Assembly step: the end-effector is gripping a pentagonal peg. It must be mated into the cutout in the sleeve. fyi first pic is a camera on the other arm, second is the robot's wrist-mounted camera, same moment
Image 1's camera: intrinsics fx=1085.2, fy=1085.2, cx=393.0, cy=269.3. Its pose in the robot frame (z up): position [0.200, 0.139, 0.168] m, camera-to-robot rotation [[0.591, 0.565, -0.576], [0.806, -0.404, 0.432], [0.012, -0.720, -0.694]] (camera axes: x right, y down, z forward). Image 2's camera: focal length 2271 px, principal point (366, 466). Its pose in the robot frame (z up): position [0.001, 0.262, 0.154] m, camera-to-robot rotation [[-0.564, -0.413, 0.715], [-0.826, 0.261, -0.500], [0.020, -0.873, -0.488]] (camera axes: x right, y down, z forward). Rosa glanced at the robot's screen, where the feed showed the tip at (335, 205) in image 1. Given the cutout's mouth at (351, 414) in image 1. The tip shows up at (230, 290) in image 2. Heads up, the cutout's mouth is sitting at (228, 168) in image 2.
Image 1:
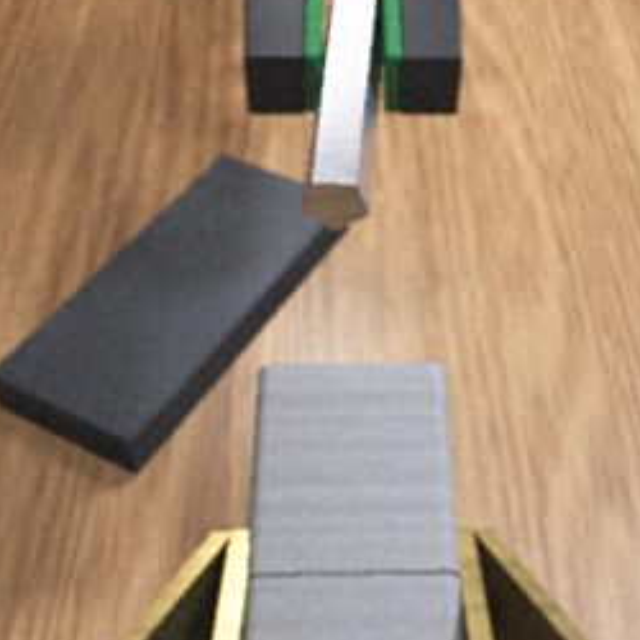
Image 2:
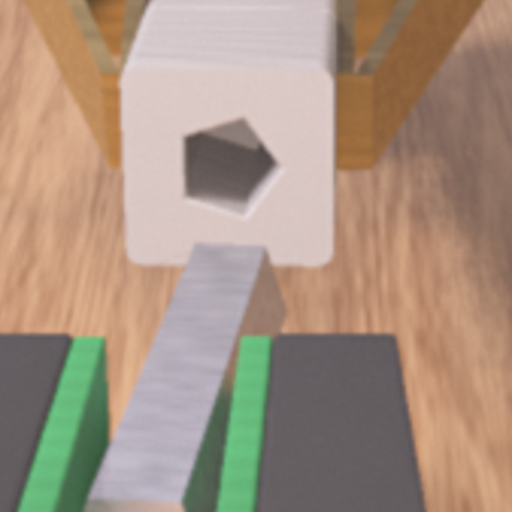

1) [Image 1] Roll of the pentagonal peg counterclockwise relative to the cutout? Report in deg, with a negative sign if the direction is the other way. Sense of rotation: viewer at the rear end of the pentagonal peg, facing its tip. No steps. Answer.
-19
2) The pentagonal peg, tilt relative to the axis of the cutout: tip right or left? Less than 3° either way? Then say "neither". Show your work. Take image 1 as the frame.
Tip at (335, 205)
30 mm back along its center line: (352, 43)
If it were straight, that would be at (336, 41)
The difference has a component of 16.7 px right
At about 7.69 px/mm, that's 16.7 / 7.69 = 2.2 mm
Its rear end leans asin(2.2 / 30) = 4° that way, so its tip points left
Answer: left
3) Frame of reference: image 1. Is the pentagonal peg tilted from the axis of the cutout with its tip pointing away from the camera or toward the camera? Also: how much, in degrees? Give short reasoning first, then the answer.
Tip at (335, 205)
30 mm back along its center line: (352, 43)
If it were straight, that would be at (336, 41)
The difference has a component of 1.8 px away from the camera
At about 6.29 px/mm, that's 1.8 / 6.29 = 0.3 mm
Its rear end leans asin(0.3 / 30) = 1° that way, so its tip points toward the camera
Answer: toward, 1°
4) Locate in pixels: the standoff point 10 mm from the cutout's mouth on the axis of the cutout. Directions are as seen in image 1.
(351, 331)
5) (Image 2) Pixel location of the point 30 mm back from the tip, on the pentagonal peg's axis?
(163, 477)
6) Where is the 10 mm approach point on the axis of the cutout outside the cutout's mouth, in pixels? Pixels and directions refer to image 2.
(220, 207)
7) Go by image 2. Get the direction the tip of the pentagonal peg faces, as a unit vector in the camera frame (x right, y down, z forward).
[0.07, -0.42, 0.90]
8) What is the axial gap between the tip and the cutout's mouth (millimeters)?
28.0 mm
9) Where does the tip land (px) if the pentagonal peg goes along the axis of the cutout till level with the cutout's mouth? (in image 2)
(249, 169)
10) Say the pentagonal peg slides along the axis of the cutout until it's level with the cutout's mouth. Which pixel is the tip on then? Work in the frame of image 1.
(333, 415)
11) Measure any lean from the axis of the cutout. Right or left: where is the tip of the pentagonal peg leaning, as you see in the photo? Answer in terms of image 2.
right
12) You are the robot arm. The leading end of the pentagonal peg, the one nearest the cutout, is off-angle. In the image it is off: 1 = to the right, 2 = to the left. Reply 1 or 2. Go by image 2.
1
